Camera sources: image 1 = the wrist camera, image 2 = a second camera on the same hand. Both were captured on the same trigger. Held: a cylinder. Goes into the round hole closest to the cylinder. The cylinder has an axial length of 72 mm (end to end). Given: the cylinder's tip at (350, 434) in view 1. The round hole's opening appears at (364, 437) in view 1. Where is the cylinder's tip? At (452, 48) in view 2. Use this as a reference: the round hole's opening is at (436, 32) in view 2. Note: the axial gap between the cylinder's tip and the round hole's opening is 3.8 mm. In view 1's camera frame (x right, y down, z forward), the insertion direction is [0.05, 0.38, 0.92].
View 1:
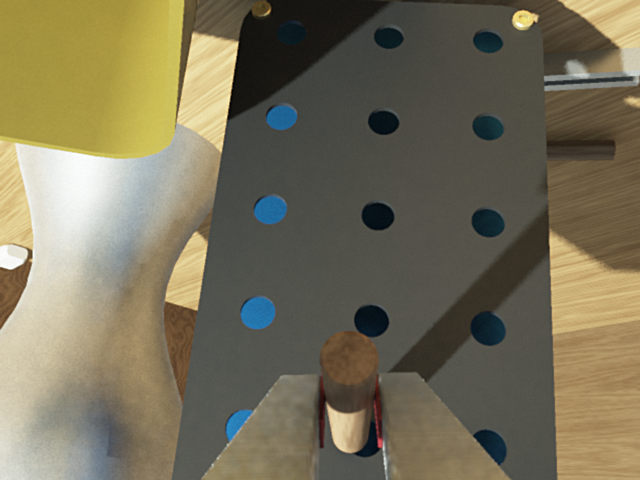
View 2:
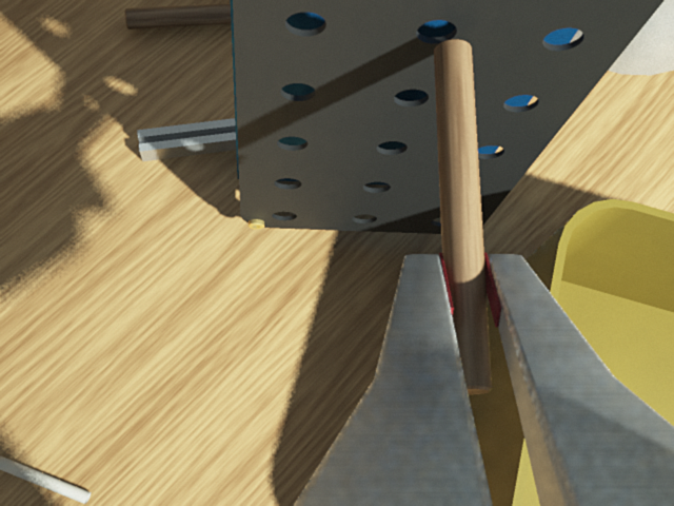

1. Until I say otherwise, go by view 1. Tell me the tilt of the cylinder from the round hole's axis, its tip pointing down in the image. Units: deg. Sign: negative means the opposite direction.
0

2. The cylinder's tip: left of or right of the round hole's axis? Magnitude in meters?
Left, 0.003 m

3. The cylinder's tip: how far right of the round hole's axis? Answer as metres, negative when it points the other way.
-0.003
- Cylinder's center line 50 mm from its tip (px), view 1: (349, 391)
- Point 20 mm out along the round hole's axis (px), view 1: (365, 424)
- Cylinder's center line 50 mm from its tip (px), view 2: (464, 275)
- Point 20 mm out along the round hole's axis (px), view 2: (440, 116)
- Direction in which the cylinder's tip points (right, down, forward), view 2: [0.00, -0.95, 0.31]
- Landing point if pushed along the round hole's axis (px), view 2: (451, 32)
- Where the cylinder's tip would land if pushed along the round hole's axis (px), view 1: (350, 437)
